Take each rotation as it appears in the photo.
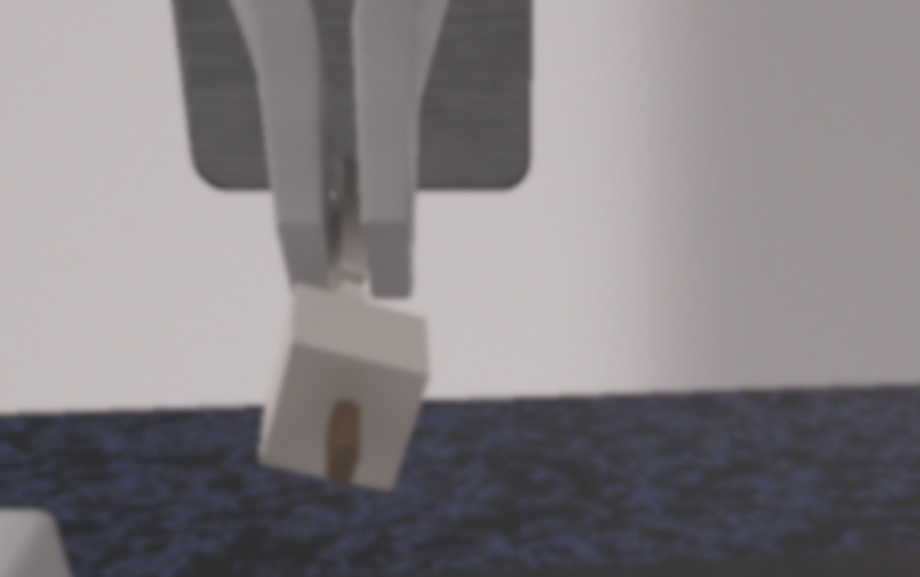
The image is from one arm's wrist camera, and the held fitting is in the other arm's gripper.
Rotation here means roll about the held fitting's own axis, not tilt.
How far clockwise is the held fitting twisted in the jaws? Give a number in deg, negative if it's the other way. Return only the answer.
19
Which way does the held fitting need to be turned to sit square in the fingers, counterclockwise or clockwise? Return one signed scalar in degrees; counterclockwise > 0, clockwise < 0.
19
